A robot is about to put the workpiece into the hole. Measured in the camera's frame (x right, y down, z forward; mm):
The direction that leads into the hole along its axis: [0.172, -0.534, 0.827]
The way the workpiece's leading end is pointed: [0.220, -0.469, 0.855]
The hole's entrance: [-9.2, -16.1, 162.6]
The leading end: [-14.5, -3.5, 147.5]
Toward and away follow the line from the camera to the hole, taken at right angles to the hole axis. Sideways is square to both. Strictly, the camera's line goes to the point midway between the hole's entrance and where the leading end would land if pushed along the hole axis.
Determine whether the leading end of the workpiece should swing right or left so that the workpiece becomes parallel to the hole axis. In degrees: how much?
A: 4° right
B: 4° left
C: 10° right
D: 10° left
B
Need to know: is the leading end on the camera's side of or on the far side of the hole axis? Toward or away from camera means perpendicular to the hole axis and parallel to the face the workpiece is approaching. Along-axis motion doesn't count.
Far side
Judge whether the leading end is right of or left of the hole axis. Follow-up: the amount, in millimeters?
0.7 mm left
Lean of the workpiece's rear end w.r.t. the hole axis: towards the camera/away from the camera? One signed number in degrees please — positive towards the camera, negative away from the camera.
2
